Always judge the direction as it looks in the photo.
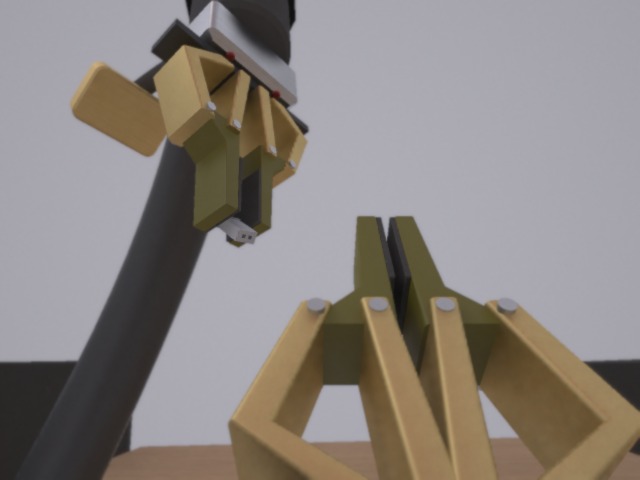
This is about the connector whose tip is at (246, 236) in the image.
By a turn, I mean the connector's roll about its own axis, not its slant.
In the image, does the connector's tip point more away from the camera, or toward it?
Toward

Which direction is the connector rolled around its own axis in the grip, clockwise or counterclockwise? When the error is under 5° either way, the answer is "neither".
Counterclockwise
